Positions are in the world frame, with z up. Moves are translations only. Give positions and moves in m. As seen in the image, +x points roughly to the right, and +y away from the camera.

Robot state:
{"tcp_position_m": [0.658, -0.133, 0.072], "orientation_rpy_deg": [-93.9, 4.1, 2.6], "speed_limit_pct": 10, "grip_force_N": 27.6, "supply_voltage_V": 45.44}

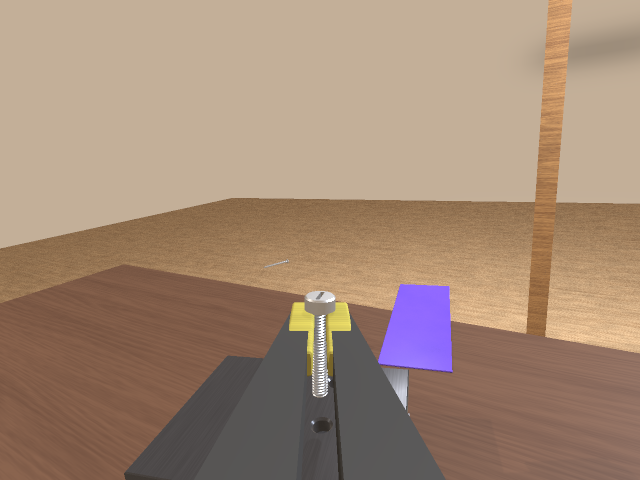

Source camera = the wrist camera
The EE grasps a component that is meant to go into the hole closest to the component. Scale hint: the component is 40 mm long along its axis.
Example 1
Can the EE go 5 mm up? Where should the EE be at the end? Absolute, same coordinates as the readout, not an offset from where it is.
[0.658, -0.133, 0.077]
